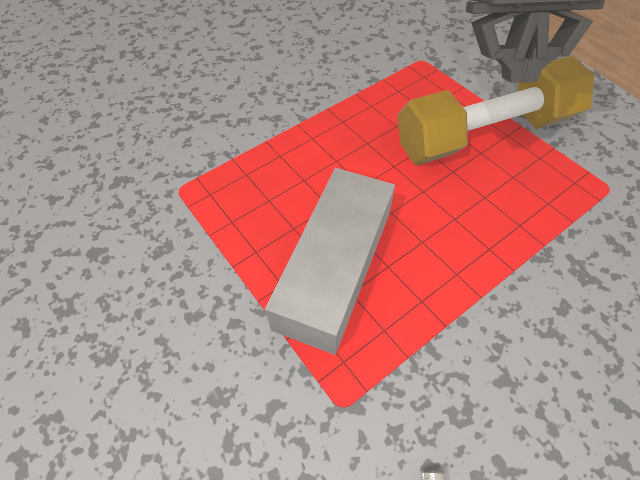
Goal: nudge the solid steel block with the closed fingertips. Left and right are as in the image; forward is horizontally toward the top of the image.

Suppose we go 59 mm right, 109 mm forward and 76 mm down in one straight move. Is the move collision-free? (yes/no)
yes
